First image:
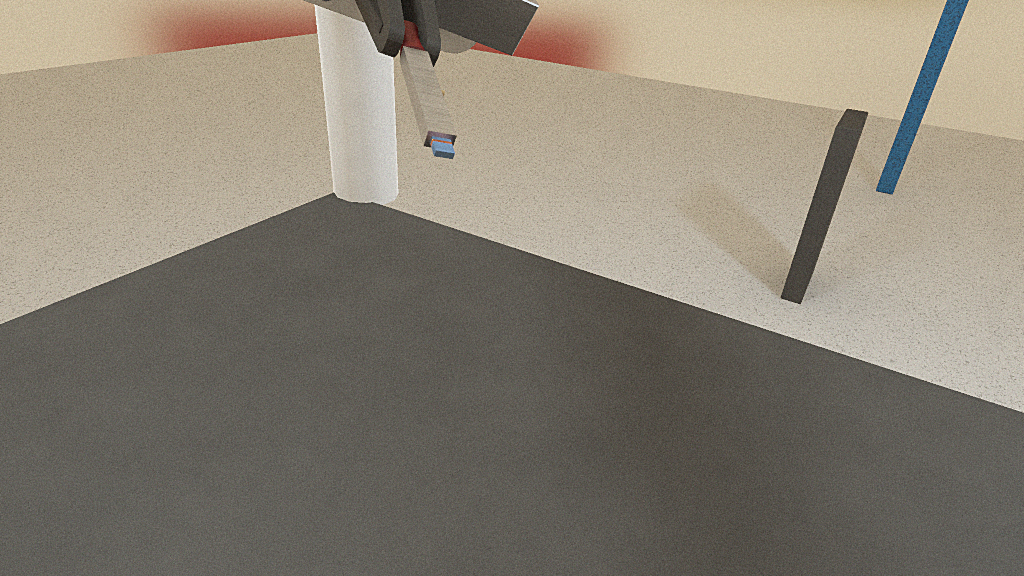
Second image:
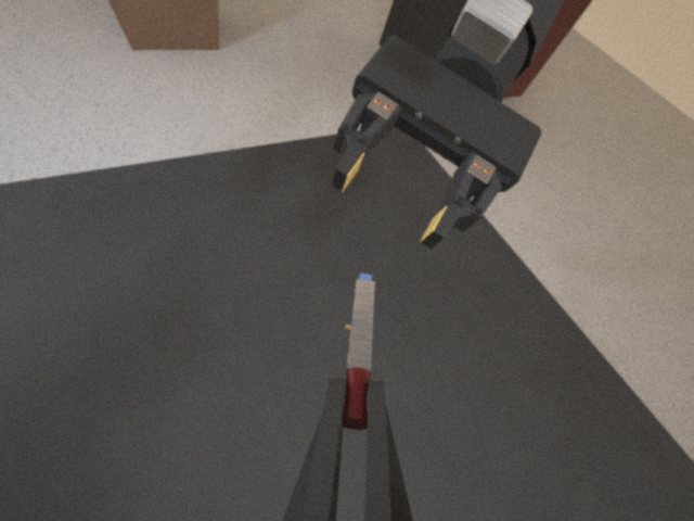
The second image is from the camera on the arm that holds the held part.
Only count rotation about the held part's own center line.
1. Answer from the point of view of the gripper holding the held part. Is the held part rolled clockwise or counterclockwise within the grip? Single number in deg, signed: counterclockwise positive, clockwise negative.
-7

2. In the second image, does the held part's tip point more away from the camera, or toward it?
Away
